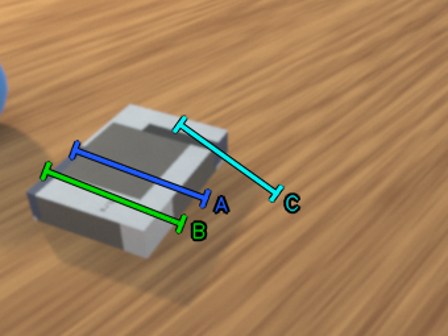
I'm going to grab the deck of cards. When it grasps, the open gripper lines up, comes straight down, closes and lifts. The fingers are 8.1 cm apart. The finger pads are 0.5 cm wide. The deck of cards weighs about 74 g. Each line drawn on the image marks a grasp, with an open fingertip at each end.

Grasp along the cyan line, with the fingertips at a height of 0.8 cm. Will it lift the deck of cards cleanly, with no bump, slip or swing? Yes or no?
No
